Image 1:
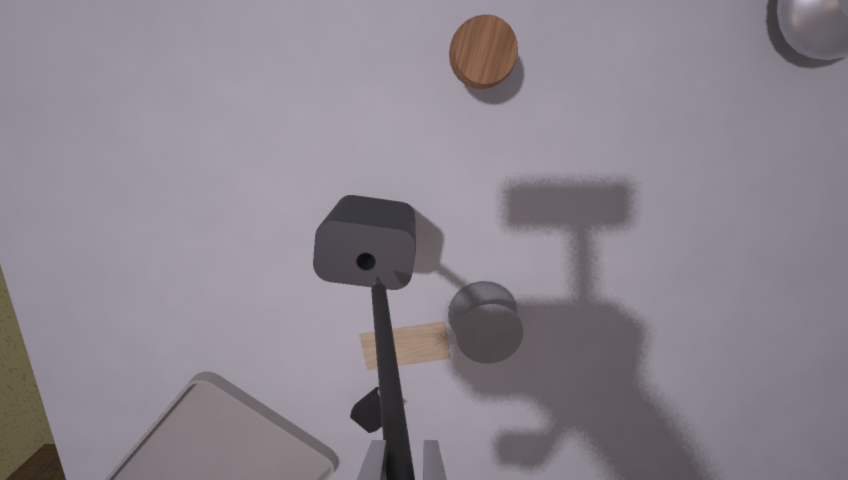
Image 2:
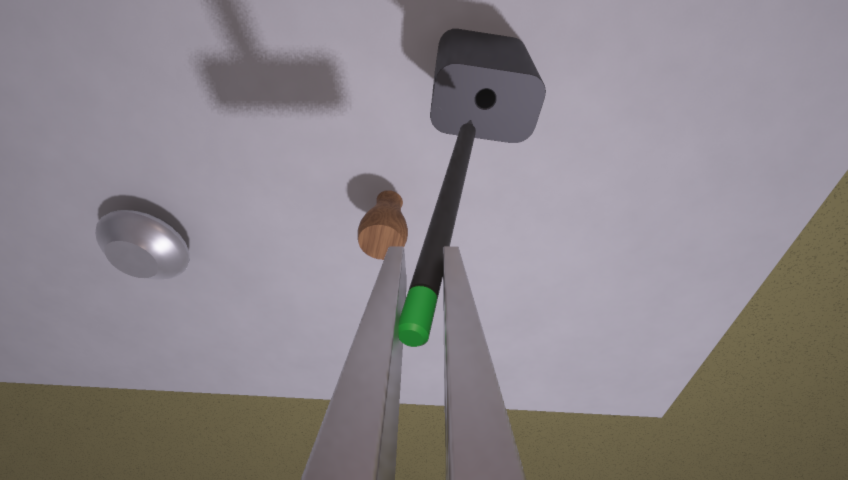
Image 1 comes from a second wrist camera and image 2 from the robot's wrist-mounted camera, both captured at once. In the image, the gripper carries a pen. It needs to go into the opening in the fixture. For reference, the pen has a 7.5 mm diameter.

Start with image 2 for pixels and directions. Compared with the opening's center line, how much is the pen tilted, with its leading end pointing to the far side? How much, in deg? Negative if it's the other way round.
5.2
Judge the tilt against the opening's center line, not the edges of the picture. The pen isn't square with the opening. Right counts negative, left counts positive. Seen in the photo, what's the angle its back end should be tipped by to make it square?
-6.6°
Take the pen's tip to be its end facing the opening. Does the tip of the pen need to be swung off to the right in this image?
No.
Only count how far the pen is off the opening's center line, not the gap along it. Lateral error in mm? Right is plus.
-8.7 mm
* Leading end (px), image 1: [377, 277]
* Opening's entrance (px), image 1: [365, 261]
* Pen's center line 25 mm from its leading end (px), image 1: [379, 300]
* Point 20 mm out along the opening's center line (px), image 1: [362, 275]
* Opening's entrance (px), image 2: [485, 99]
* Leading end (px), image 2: [470, 120]
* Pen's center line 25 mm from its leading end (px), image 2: [465, 140]
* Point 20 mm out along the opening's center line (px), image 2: [487, 114]
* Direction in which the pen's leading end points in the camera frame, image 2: [0.18, -0.57, 0.80]
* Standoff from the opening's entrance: 25.4 mm
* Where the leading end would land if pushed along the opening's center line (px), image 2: [469, 100]
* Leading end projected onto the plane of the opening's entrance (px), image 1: [380, 260]
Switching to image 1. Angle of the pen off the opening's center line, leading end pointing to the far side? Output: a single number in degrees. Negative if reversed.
-1.8
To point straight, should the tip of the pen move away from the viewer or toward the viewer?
away
